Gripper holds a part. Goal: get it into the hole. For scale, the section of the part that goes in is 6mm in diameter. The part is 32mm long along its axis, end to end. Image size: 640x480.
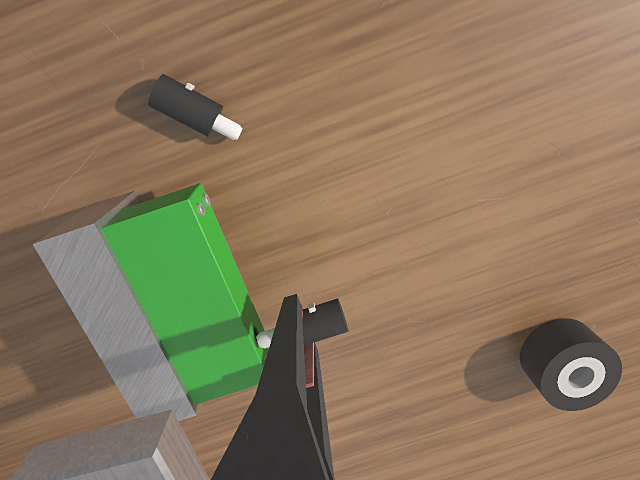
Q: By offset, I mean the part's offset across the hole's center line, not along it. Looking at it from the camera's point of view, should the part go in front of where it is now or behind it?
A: behind
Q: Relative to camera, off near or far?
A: Near
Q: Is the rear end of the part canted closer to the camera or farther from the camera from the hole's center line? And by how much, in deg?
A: 0°
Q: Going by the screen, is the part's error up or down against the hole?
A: The error is down on the screen.
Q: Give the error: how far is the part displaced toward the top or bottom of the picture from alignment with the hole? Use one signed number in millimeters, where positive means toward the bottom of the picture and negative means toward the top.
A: +2 mm
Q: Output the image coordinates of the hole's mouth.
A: [256, 335]
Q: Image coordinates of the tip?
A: [258, 341]
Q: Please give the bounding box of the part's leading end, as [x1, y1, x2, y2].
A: [256, 335, 261, 347]
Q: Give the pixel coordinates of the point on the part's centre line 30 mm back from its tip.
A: [336, 316]
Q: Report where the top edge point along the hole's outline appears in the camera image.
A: [254, 326]
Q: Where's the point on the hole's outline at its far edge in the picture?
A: [258, 334]
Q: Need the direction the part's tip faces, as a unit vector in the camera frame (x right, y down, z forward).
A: [-0.95, 0.31, 0.06]
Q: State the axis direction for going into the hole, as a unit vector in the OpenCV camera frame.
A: [-0.95, 0.31, 0.06]
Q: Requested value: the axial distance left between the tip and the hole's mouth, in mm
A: 1 mm
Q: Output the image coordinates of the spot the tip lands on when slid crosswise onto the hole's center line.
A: [259, 334]
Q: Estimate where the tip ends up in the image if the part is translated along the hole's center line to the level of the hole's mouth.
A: [255, 342]
